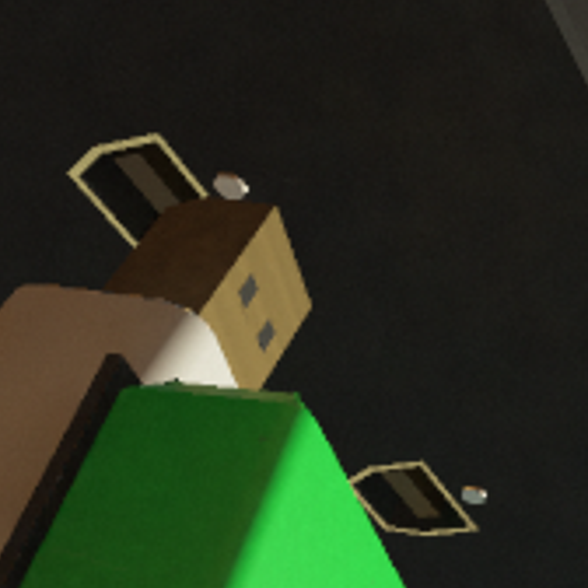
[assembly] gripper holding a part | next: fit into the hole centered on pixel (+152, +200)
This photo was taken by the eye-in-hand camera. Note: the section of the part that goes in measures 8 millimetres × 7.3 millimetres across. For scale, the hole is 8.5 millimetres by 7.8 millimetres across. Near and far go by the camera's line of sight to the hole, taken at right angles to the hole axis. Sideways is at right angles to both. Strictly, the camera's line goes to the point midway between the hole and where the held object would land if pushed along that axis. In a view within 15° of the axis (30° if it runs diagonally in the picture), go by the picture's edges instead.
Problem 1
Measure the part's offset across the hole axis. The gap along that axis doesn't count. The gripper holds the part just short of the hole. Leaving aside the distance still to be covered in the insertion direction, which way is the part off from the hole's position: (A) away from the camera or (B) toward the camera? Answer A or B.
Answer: B
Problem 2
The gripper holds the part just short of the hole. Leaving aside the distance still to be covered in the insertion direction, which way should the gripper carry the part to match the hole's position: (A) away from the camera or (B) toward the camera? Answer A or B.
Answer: A
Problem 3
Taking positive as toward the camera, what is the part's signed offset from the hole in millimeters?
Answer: +10.3 mm
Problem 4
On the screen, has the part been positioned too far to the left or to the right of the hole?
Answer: It has been positioned too far to the right.
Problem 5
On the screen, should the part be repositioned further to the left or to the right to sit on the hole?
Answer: It should be repositioned further to the left.
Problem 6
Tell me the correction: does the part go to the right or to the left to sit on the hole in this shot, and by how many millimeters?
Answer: To the left, 5.8 millimeters
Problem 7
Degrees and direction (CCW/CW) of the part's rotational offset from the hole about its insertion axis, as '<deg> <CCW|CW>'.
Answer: 19 CW
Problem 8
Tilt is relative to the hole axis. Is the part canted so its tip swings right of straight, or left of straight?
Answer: Right
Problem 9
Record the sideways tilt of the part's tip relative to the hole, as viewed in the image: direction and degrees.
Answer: Right, 3°
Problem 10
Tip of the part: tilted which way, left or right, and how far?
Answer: 3° to the right
